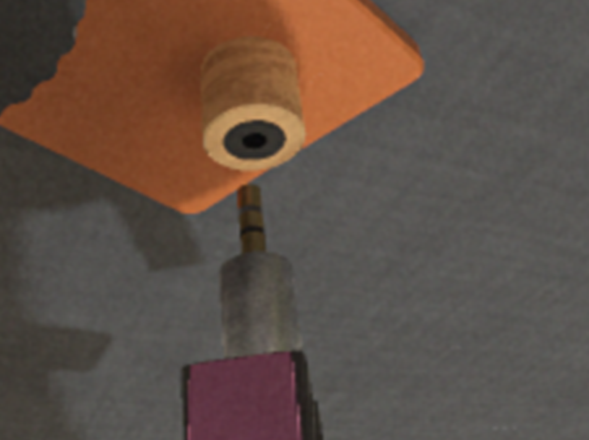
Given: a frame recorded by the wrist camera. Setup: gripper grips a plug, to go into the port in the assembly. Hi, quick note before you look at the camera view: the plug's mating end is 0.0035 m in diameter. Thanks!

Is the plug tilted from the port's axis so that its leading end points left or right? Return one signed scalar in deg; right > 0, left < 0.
0
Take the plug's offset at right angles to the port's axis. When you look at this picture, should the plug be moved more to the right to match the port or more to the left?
right
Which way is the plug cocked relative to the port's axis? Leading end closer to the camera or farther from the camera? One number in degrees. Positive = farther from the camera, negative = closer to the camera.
0
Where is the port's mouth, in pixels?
(254, 140)
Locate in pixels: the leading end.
(248, 188)
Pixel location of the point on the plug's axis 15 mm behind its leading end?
(256, 277)
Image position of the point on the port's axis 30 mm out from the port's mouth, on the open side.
(271, 317)
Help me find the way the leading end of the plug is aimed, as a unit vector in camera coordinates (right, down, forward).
[-0.10, -0.88, 0.46]
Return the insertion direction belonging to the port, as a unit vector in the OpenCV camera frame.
[-0.10, -0.88, 0.46]
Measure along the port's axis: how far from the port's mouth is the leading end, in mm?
9 mm
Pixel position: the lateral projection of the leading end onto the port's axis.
(258, 186)
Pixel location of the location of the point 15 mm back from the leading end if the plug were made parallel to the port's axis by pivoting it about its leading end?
(256, 277)
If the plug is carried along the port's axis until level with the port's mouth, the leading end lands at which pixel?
(244, 142)
